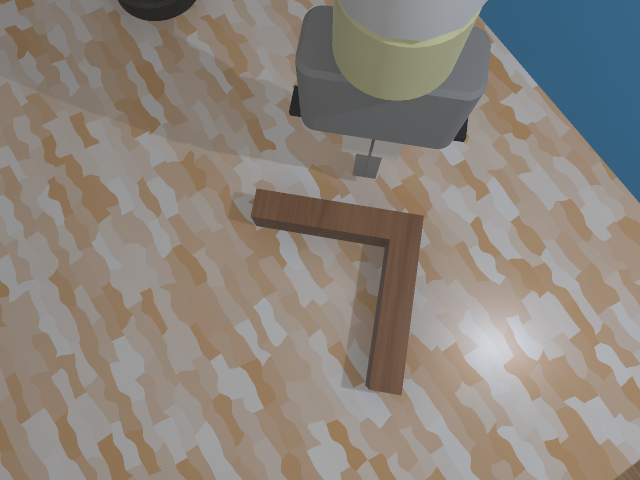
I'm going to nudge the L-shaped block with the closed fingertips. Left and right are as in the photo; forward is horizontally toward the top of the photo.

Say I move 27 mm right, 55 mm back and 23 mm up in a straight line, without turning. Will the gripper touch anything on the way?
No.
